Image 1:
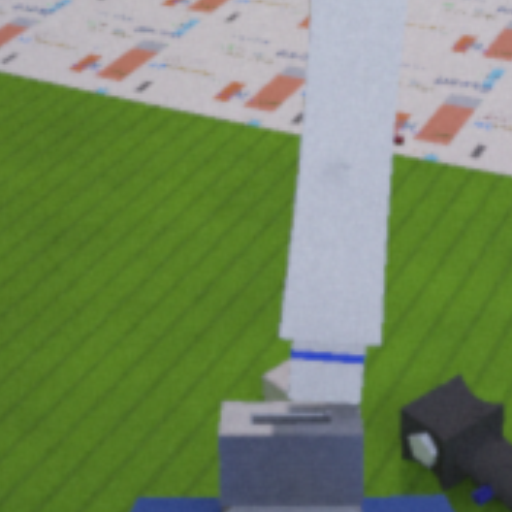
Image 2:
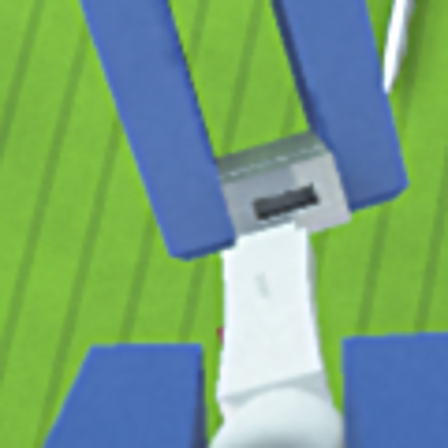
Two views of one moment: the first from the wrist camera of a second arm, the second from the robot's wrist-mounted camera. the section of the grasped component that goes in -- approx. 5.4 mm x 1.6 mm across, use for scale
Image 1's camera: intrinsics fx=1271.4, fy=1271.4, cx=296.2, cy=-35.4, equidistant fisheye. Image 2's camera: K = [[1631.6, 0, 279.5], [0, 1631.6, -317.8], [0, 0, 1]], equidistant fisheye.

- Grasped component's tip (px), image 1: (323,399)
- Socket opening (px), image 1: (290,418)
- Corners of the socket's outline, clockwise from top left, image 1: (252,413), (329,413), (330,422), (251,423)
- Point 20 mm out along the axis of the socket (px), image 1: (289,156)
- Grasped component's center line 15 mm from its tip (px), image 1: (340,206)
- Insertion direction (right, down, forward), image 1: [0.00, 1.00, 0.04]
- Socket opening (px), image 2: (286,203)
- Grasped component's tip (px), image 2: (268,237)
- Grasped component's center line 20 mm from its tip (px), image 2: (271,321)
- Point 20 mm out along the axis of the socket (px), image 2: (303,238)
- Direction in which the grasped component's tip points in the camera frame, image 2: [-0.02, -0.01, 1.00]
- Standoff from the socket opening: 0.5 mm
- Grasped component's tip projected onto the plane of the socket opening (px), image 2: (268,236)
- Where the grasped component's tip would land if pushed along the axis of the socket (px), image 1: (323,405)
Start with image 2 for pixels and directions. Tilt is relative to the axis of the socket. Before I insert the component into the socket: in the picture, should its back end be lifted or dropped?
Lifted
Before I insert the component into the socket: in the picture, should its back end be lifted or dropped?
Lifted
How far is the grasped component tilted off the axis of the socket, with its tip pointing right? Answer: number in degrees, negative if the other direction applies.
2
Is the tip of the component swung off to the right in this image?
Yes.
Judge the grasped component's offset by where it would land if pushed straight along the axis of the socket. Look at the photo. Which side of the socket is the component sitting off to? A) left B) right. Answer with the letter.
A
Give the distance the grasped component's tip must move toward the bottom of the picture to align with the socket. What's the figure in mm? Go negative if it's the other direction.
-3.1
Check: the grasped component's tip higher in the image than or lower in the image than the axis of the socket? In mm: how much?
3.1 mm lower
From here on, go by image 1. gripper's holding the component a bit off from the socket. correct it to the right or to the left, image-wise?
to the left
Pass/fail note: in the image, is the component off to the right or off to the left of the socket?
Off to the right
